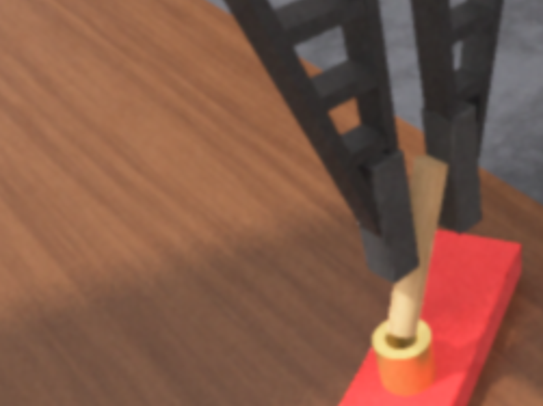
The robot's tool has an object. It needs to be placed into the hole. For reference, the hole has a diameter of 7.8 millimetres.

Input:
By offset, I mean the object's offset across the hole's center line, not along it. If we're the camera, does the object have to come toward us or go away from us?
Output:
away from us
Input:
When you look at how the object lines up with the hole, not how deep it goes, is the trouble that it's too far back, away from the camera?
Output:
No
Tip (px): [402, 329]
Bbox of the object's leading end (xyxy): [387, 321, 417, 337]
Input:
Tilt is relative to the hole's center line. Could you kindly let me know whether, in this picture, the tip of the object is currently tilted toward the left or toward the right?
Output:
The tip is tilted toward the left.
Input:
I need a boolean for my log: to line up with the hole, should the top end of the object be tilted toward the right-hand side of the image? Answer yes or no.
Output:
no
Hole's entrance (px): [401, 337]
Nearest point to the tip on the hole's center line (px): [397, 315]
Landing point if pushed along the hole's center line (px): [406, 351]
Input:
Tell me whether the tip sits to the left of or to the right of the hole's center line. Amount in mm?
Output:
Right, 0.5 mm
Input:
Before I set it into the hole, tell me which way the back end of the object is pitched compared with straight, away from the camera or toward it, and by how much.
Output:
Away from the camera by 13.4°
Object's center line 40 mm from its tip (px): [430, 169]
